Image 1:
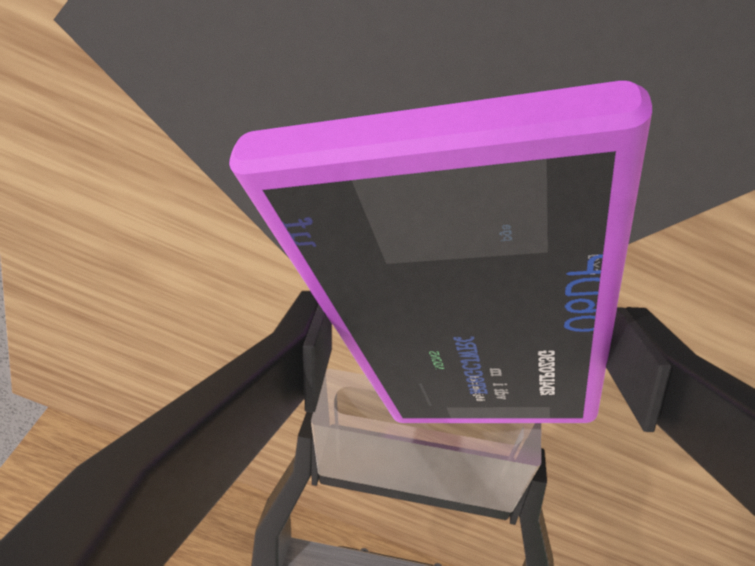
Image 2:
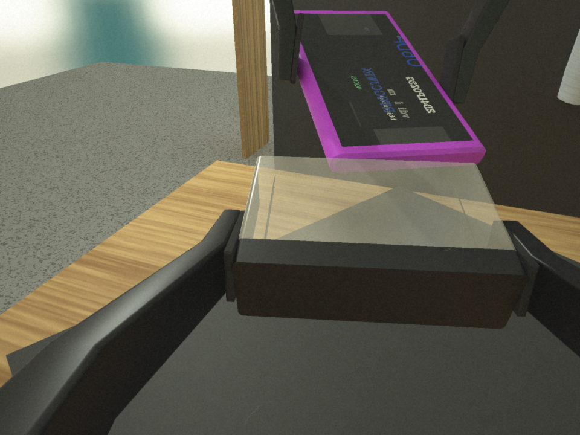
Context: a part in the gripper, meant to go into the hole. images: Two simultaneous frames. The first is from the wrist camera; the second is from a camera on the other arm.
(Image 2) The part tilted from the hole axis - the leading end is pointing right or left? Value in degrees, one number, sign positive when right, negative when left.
10.9
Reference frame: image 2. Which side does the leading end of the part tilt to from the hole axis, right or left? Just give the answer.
Right
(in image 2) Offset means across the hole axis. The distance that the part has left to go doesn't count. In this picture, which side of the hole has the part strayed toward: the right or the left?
It has strayed toward the right.
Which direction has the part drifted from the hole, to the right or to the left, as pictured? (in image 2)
It has drifted to the right.
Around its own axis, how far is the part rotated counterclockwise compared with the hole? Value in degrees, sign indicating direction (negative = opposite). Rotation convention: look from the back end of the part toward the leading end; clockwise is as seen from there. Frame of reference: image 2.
4.8
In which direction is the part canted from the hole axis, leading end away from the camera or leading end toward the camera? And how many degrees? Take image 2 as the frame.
Away, 13.2 degrees
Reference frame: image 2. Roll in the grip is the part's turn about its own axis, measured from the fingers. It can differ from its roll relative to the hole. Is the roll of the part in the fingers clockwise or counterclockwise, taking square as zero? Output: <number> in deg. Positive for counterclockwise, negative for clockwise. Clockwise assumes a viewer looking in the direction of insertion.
-1.1
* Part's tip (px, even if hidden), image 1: (490, 410)
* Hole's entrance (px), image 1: (427, 414)
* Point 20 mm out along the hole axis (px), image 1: (434, 381)
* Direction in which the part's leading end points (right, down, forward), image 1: [0.24, 0.53, 0.81]
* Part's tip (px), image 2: (411, 162)
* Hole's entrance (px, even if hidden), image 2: (362, 185)
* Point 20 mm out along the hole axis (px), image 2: (359, 154)
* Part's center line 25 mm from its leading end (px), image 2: (388, 119)
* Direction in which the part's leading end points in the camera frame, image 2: [0.18, 0.74, -0.64]
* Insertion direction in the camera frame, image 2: [-0.07, 0.64, -0.77]
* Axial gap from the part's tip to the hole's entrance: 13 mm
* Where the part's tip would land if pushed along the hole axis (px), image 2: (416, 183)
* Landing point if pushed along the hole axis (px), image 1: (483, 429)
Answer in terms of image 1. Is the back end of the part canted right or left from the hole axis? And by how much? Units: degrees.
Left, 12.5 degrees
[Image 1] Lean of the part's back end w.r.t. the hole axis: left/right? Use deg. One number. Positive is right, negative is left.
-12.5
